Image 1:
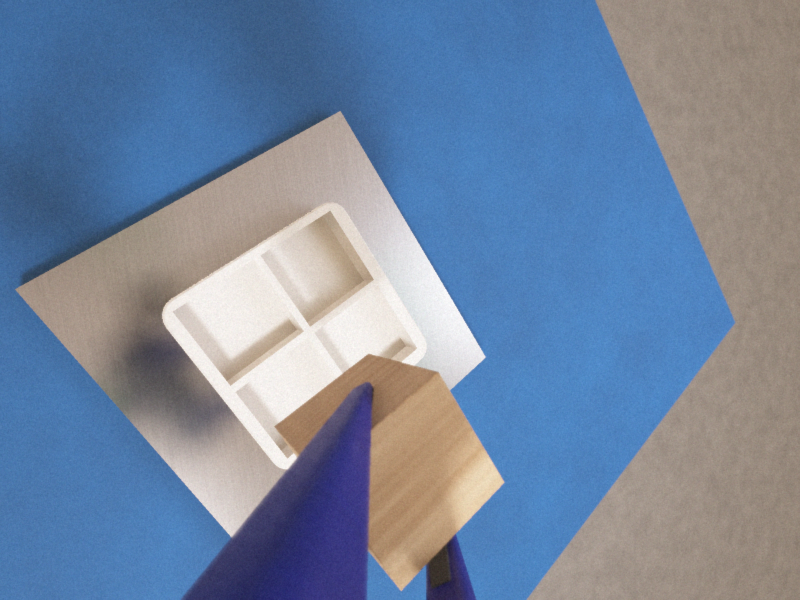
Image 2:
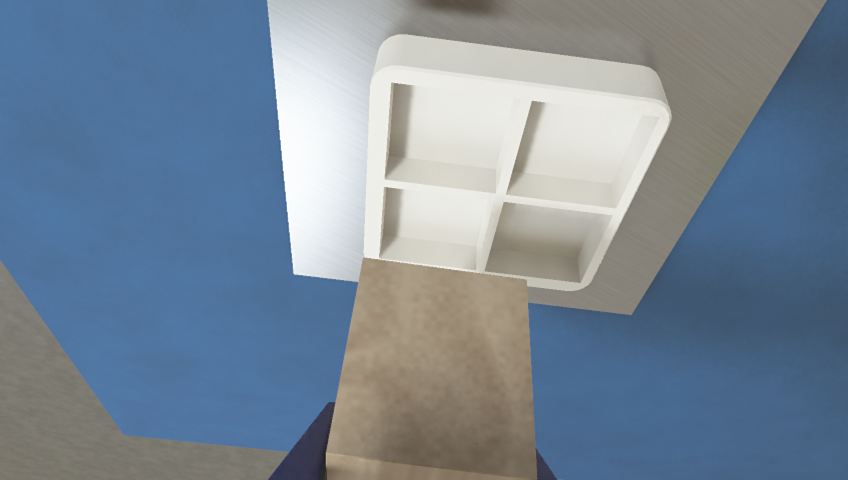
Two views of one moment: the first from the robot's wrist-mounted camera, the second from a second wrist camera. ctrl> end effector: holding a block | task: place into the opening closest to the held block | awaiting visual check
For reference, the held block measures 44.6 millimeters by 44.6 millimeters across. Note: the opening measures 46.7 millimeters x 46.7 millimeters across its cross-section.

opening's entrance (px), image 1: (297, 397)
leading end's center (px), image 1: (353, 432)
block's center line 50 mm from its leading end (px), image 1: (413, 474)
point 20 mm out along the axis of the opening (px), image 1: (308, 404)
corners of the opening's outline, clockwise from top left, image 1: (235, 392), (308, 337), (354, 402), (287, 458)
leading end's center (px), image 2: (434, 315)
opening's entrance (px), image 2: (447, 142)
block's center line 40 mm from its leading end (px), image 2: (424, 445)
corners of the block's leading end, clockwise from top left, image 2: (363, 256), (526, 278), (492, 363), (356, 345)
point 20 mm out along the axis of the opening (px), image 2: (444, 176)
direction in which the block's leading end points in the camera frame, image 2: [0.07, -0.74, 0.67]
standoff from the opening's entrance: 80.1 mm
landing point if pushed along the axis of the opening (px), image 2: (447, 145)
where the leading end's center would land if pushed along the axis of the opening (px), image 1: (300, 395)

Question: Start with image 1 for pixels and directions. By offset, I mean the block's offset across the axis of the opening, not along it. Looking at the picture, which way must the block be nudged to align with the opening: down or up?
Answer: Down

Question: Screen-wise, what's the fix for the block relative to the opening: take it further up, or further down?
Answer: Take it further down on the screen.

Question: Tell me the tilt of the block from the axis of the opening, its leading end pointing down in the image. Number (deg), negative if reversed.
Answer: 0

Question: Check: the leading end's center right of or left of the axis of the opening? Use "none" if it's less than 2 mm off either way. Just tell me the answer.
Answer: none

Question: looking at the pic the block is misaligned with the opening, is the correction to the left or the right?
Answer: to the left

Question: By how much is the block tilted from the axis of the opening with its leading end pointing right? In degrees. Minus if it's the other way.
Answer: 0
